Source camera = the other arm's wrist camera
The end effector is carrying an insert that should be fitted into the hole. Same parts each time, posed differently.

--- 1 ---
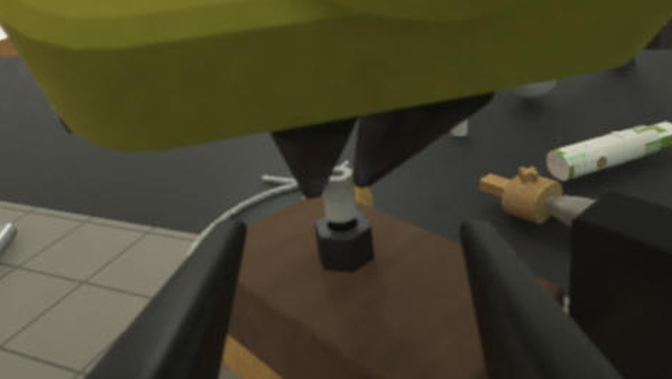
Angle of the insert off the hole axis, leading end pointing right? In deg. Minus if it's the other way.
0
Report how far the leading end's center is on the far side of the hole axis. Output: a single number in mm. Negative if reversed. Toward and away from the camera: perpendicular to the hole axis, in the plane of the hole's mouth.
0.0
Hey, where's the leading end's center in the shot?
(341, 214)

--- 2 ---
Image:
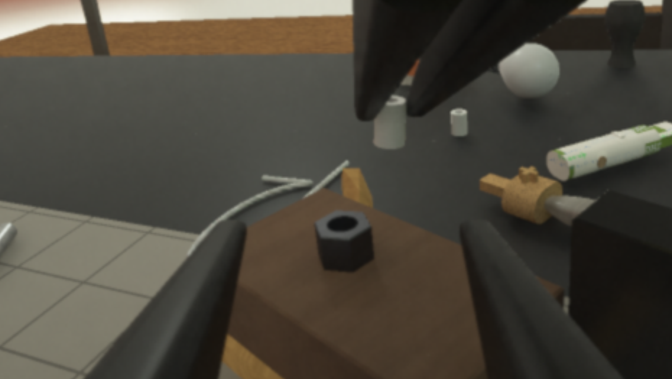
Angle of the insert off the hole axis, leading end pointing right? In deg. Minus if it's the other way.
-6
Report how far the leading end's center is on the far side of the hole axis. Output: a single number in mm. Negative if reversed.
8.4
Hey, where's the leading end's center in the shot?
(389, 143)

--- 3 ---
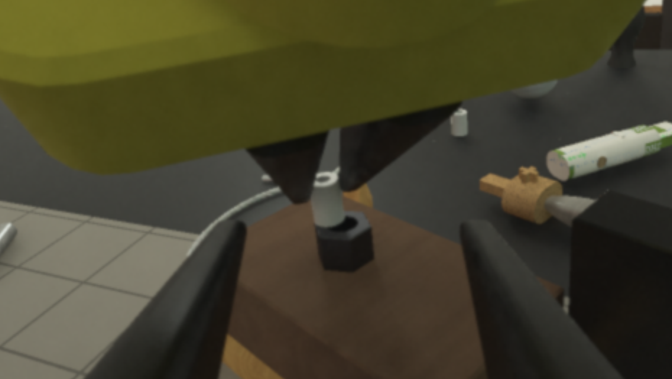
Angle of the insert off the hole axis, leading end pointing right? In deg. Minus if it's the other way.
2
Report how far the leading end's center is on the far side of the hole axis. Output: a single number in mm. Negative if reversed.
3.7
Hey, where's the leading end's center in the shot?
(329, 218)

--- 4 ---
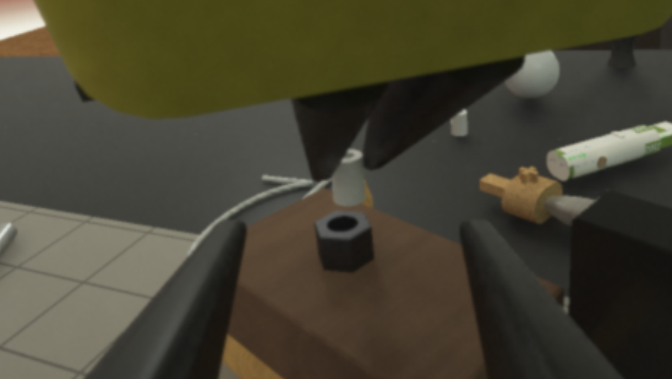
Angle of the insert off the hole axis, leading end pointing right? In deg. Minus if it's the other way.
-2
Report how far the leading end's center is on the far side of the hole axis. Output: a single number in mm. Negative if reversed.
-3.4
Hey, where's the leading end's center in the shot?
(349, 198)

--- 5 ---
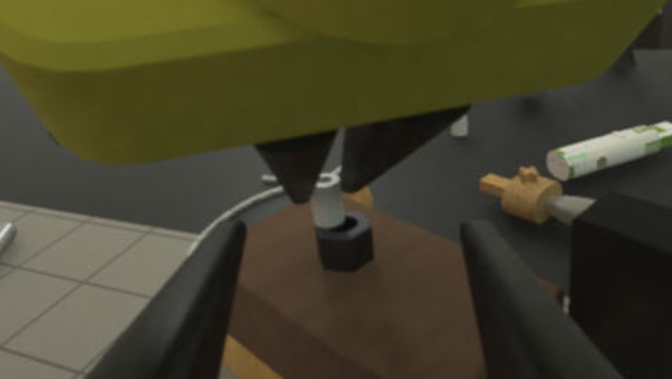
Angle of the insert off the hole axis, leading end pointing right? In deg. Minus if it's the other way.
0
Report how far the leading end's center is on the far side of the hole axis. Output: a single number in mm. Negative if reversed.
3.3
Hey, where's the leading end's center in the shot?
(329, 219)
